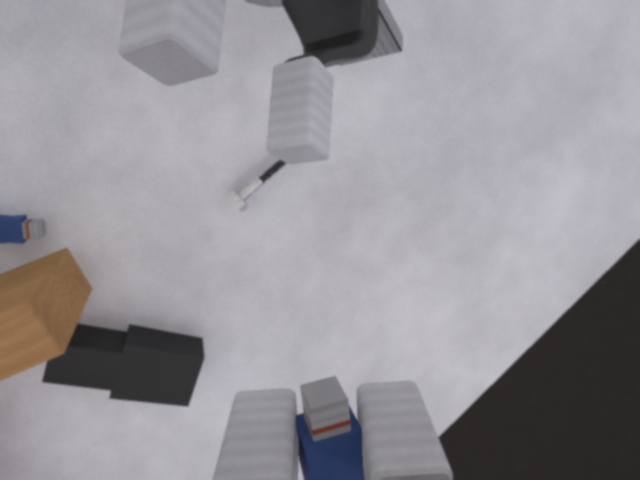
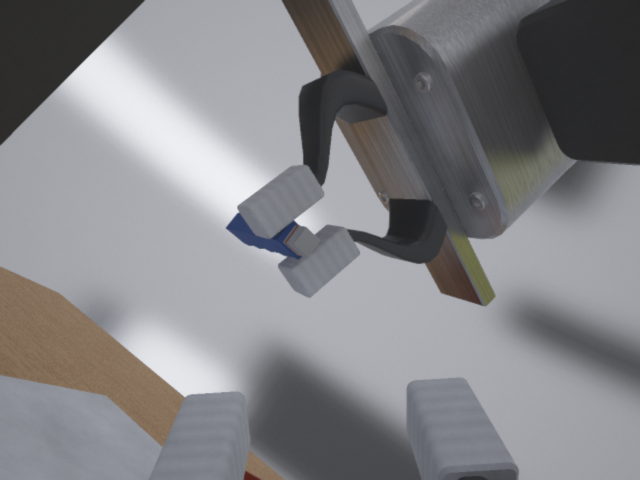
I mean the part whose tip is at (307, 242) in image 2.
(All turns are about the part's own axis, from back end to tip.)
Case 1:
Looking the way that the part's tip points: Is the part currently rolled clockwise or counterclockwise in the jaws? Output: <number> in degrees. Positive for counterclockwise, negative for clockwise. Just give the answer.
-15

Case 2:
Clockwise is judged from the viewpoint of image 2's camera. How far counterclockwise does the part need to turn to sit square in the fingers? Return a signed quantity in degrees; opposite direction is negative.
-15

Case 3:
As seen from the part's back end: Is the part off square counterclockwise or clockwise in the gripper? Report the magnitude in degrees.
Clockwise, 15°

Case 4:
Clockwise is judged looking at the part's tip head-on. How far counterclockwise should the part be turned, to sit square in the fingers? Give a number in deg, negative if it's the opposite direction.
-15
